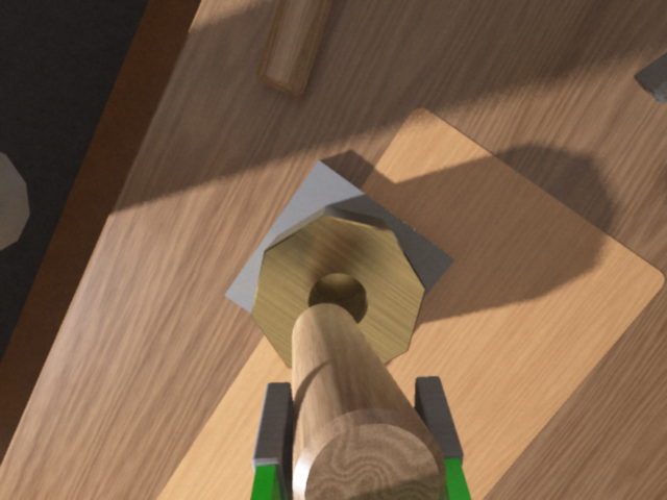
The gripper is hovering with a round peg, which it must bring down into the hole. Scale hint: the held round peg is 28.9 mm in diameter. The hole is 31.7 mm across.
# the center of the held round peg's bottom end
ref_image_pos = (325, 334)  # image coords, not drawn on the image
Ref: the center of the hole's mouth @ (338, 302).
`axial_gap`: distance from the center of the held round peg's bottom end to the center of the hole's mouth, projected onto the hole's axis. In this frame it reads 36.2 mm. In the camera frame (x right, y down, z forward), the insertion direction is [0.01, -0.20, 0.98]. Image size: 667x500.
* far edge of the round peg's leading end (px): (324, 362)
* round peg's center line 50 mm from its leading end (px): (337, 373)
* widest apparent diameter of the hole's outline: 60 px
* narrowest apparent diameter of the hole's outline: 57 px
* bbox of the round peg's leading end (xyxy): [297, 307, 352, 362]
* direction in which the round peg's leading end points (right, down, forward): [-0.10, -0.05, 0.99]
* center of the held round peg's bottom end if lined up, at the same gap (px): (337, 328)
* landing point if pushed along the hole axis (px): (327, 307)
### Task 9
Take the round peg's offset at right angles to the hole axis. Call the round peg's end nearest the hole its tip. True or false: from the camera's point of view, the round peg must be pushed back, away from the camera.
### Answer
False
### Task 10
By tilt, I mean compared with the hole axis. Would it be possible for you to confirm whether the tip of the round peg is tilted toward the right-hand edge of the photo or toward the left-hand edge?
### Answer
It is tilted toward the left-hand edge.
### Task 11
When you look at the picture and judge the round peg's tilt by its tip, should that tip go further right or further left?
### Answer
The tip should go further right.
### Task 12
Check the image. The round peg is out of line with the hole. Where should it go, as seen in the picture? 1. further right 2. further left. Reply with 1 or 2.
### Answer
1
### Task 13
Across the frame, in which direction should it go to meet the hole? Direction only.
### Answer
right
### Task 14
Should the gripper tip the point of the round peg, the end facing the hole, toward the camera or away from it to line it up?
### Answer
Toward the camera
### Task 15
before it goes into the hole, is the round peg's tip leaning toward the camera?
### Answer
no
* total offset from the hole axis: 6.4 mm
